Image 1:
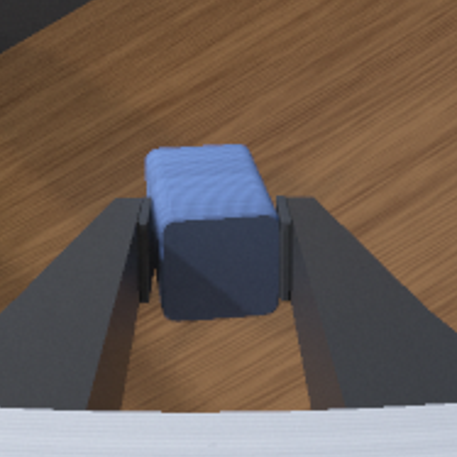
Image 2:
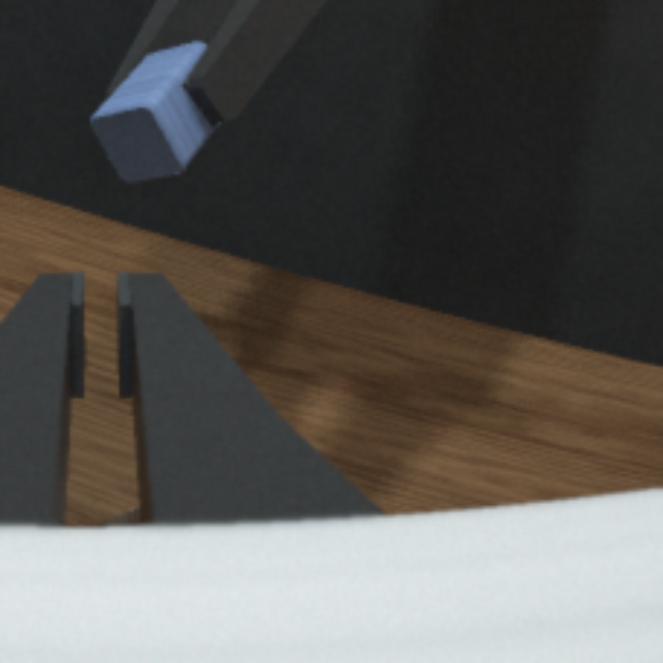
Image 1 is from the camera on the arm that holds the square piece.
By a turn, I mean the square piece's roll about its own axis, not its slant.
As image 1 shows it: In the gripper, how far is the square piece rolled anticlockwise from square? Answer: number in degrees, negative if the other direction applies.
0
